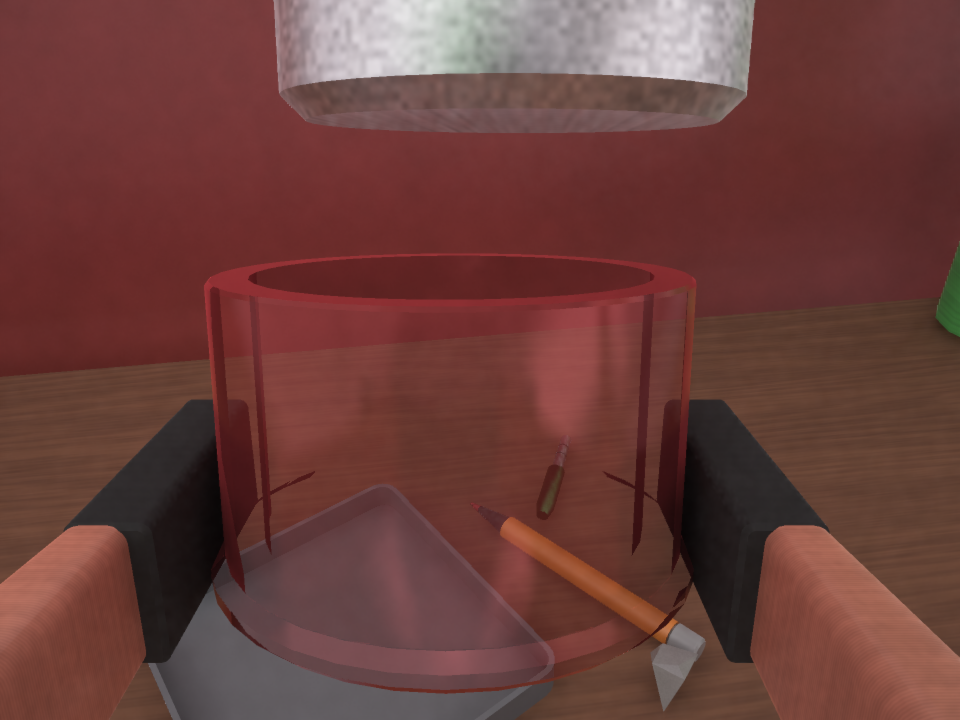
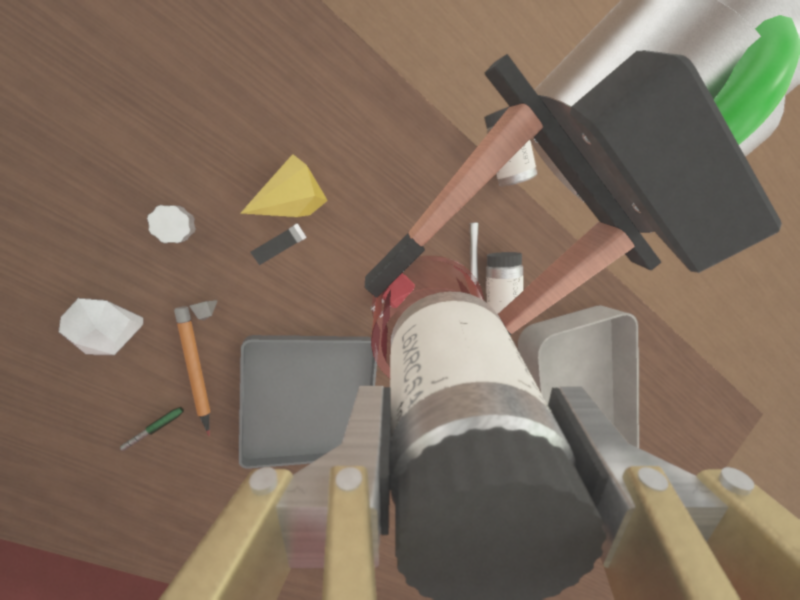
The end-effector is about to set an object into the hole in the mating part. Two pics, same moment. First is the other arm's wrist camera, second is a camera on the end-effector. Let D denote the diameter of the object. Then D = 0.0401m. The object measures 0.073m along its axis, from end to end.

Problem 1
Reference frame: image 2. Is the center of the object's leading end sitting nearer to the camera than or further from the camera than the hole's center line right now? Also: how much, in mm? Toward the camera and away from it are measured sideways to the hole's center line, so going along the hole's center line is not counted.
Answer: nearer, 10.5 mm

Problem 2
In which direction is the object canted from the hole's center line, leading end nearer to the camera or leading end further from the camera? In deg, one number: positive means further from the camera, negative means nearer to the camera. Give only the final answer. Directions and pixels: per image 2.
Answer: +1

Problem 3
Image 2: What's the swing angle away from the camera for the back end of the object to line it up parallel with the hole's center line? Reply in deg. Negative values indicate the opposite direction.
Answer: +1

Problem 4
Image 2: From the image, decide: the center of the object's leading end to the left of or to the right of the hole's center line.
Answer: right

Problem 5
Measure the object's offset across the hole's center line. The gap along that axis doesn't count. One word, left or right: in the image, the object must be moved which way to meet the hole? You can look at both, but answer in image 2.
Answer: left

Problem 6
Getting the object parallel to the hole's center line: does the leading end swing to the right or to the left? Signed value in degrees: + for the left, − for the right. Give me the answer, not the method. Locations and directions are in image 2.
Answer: -1

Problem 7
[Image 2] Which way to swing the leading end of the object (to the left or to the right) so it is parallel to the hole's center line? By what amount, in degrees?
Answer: right, 1°
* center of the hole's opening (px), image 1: (453, 272)
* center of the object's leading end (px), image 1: (510, 123)
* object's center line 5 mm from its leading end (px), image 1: (511, 64)
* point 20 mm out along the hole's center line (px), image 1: (451, 75)
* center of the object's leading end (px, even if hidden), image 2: (446, 340)
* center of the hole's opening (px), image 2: (433, 344)
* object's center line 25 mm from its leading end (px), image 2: (457, 384)
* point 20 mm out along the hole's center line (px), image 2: (437, 375)
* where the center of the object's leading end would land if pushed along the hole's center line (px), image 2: (442, 320)
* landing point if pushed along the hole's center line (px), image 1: (508, 283)
